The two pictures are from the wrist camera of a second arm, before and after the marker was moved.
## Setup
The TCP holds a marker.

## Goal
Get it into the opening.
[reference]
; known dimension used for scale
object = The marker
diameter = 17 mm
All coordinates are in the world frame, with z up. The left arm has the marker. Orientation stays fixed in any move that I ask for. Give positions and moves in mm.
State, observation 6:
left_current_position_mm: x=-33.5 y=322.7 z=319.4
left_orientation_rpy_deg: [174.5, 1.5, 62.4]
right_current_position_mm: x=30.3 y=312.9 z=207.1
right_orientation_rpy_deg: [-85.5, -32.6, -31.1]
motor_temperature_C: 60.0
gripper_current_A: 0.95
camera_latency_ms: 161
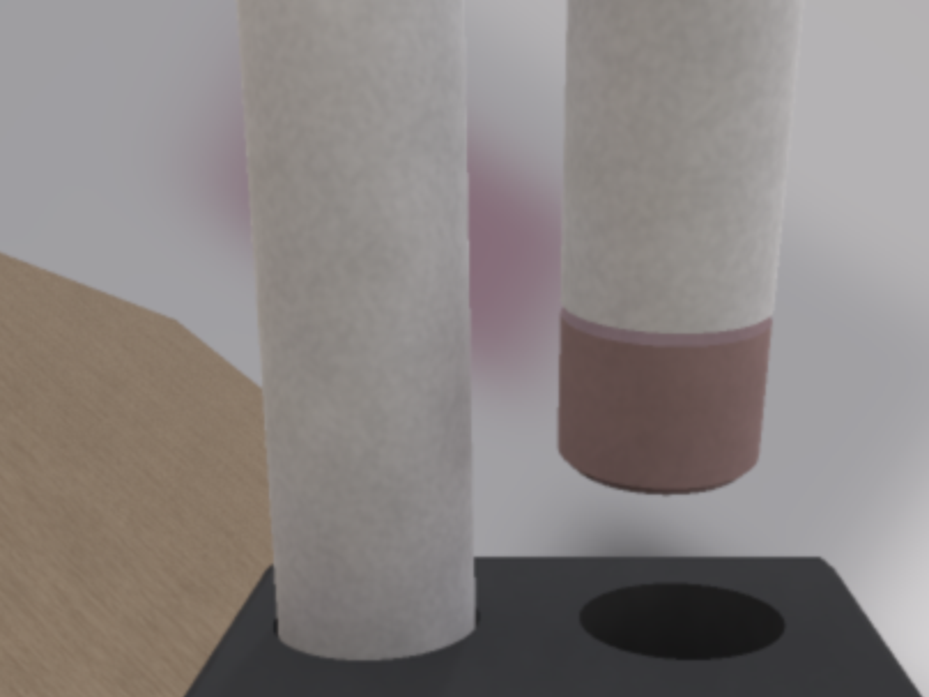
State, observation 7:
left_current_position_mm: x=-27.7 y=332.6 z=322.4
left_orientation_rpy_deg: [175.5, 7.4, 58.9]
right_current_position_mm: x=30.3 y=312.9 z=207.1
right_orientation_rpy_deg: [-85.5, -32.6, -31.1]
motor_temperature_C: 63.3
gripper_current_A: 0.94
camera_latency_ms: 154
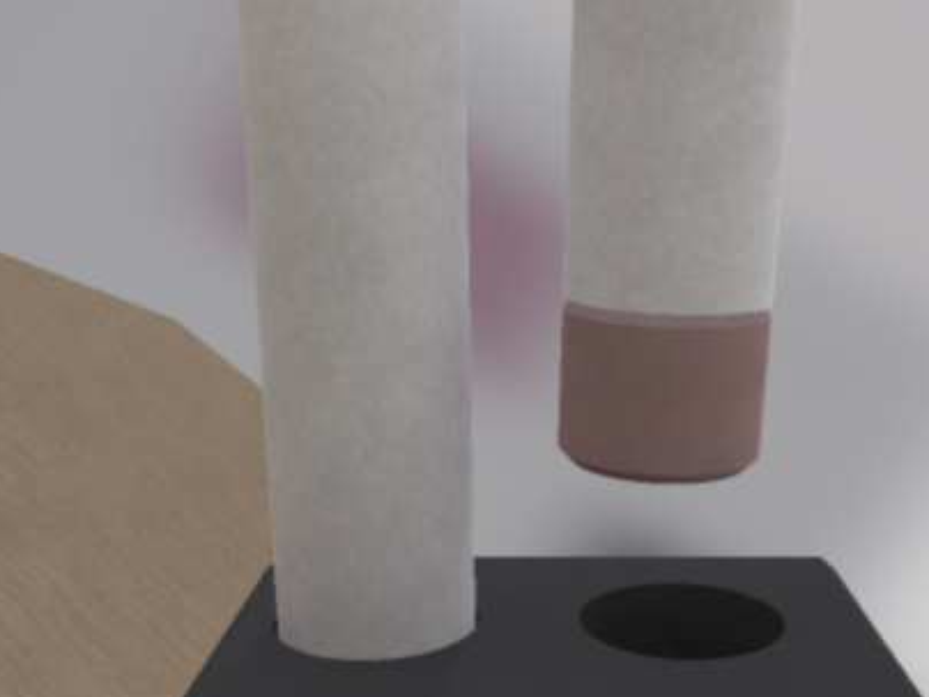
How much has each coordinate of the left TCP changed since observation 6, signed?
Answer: x=5.8 y=9.9 z=3.0
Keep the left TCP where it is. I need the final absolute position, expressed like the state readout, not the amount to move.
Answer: x=-27.7 y=332.6 z=322.4
